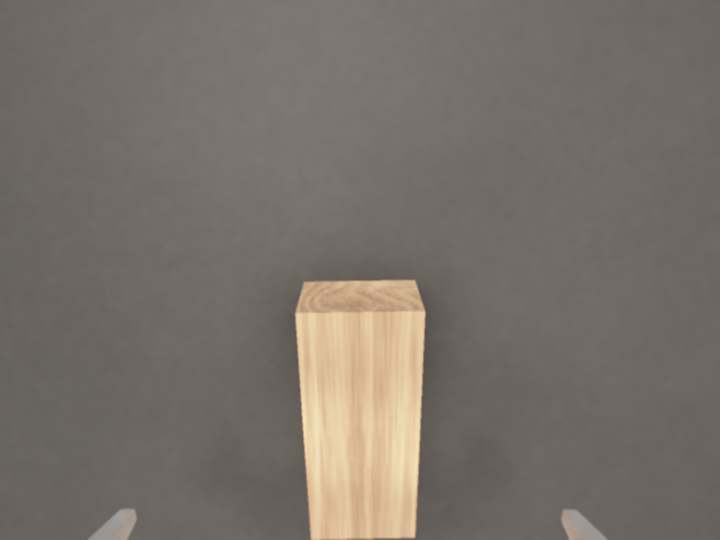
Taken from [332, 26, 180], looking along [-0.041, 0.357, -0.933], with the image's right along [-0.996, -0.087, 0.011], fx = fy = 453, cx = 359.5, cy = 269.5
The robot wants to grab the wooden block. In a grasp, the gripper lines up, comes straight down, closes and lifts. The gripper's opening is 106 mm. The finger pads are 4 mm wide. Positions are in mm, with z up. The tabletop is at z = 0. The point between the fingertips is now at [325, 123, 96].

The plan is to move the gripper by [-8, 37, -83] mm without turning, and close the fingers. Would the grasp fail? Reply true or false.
false

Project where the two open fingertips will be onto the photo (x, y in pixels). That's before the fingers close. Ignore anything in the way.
[244, 415] and [481, 417]

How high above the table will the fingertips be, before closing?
14 mm
